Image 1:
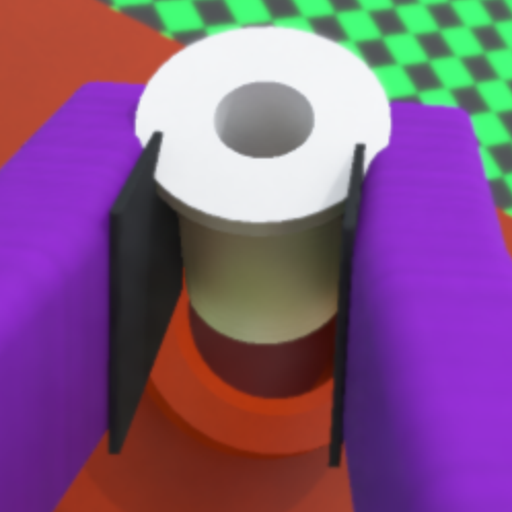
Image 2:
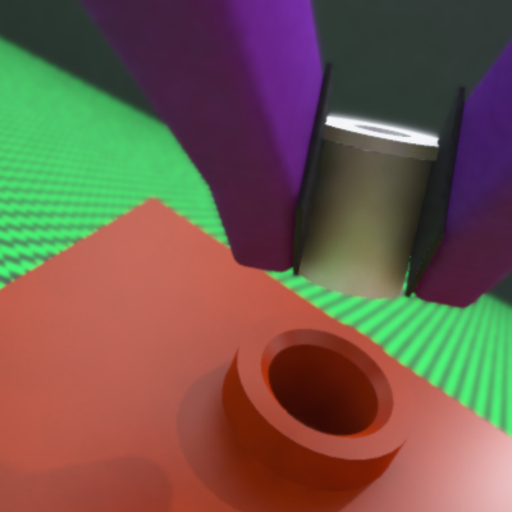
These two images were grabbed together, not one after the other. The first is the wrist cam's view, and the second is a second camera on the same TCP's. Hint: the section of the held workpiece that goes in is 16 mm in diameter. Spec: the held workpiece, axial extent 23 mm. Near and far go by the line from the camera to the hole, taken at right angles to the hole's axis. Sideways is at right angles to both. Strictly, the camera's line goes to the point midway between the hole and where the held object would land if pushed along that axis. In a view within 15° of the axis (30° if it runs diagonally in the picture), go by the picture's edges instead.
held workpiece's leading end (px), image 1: (268,272)
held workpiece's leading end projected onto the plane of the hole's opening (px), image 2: (302,372)
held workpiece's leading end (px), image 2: (350,281)
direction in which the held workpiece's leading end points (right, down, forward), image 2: [-0.18, 0.96, 0.21]
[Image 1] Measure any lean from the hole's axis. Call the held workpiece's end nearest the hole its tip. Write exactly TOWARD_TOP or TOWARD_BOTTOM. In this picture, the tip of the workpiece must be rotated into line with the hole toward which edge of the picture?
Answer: TOWARD_TOP
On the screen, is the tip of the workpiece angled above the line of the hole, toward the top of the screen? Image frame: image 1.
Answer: No
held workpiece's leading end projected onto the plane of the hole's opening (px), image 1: (239,307)
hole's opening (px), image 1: (279,307)
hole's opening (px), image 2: (327,380)
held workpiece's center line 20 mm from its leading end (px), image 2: (377,152)
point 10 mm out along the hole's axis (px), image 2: (350,339)
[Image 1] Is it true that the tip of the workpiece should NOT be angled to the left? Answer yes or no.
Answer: no
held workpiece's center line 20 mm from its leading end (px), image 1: (264,142)
